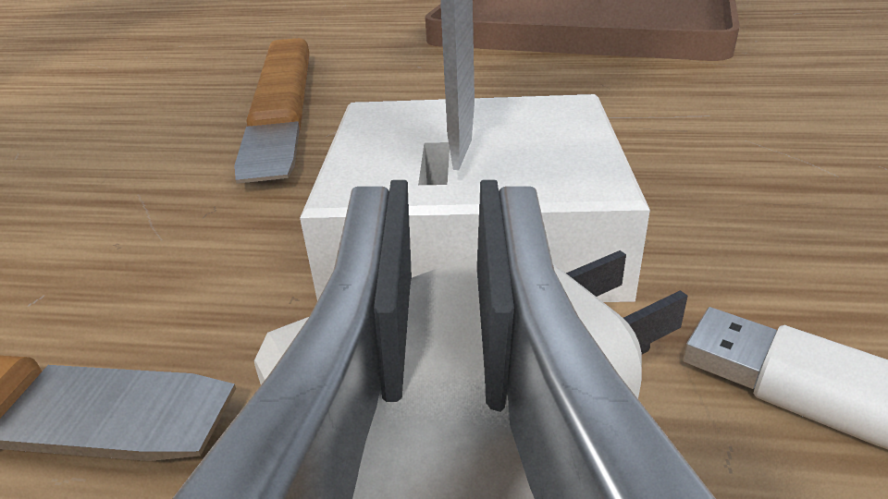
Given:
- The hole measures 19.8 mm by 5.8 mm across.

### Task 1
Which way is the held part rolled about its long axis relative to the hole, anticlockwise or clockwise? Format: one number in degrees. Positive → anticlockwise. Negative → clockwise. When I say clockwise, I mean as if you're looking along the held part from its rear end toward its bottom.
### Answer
-10
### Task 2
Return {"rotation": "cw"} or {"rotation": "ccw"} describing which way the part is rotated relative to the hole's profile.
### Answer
{"rotation": "cw"}
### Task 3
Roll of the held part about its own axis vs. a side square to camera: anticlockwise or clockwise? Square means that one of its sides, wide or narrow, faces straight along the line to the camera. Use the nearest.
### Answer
Clockwise
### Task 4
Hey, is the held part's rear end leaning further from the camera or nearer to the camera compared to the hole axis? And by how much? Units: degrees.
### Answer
0 degrees
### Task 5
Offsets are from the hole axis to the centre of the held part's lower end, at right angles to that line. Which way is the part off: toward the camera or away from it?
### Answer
Toward the camera, 4 mm.
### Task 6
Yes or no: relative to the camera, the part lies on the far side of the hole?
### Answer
No
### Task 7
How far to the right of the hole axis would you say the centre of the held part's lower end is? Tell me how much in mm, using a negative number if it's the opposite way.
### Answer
6
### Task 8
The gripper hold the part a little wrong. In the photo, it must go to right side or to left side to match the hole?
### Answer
Left side
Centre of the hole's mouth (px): (434, 162)
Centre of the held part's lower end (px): (462, 154)
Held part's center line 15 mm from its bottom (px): (460, 82)
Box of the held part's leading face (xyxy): [453, 140, 471, 170]
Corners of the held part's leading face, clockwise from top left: (466, 140), (471, 140), (458, 170), (453, 170)
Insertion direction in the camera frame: [0.05, 0.82, 0.57]
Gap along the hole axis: 3 mm
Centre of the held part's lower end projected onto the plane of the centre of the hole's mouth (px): (463, 169)
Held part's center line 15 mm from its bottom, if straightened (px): (460, 82)
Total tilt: 0 degrees
